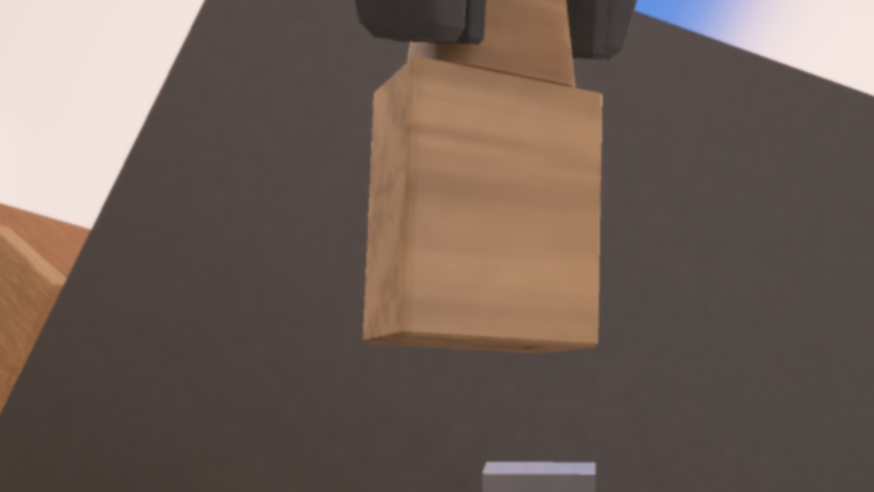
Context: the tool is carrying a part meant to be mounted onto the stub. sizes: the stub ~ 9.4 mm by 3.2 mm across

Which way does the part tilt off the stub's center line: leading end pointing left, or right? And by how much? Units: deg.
left, 2 degrees

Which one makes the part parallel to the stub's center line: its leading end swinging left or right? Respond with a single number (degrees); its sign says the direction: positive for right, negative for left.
2

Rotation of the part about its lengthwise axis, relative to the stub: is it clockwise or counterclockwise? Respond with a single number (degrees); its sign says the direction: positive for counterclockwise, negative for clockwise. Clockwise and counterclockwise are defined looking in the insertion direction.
29

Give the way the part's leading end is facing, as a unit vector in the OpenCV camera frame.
[-0.02, 0.99, -0.12]

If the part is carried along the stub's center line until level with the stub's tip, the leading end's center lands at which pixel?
(481, 464)

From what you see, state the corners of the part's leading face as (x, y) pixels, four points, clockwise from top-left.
(360, 343), (403, 335), (601, 347), (542, 353)

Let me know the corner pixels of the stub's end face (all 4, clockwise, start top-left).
(486, 461), (595, 462), (595, 474), (482, 473)

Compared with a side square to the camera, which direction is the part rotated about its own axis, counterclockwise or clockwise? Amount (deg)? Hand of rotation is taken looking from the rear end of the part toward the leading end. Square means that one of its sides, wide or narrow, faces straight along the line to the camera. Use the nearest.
counterclockwise, 23 degrees

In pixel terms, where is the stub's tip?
(539, 468)

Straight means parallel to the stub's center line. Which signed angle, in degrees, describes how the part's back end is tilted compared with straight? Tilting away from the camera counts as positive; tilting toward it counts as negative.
+15°

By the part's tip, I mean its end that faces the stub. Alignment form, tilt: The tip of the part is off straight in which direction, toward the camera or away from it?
The tip is off straight by 15° toward the camera.

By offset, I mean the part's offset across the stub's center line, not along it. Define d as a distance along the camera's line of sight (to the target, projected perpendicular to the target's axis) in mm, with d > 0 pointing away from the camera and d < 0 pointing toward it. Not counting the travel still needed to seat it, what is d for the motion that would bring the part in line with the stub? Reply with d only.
-1.3

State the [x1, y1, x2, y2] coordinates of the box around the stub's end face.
[482, 461, 595, 474]

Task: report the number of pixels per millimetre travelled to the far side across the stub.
3.6

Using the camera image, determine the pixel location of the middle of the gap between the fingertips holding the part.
(501, 49)
